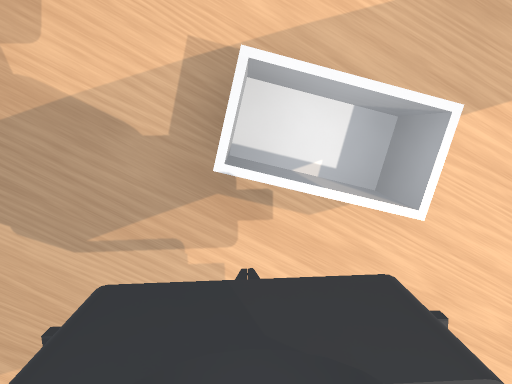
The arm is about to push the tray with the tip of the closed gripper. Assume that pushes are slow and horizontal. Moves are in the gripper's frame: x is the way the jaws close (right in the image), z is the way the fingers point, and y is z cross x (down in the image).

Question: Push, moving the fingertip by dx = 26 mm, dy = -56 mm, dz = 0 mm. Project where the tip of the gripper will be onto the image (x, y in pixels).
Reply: [301, 157]

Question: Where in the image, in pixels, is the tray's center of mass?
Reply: [321, 136]

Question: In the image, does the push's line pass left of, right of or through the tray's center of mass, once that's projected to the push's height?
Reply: Left of it

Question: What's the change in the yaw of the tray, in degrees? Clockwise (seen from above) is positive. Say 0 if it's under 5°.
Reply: 11

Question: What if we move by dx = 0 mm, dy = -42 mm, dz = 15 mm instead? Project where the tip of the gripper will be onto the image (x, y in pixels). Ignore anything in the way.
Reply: [244, 185]

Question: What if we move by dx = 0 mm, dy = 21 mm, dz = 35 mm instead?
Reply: [248, 284]

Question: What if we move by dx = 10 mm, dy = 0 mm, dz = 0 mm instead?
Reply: [269, 276]
